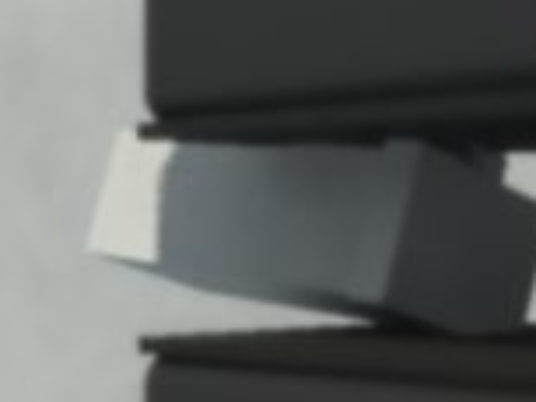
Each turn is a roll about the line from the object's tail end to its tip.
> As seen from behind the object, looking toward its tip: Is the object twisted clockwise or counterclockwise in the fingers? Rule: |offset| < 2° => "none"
clockwise

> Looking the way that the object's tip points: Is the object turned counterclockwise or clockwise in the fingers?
clockwise

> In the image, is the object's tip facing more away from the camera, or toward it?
away
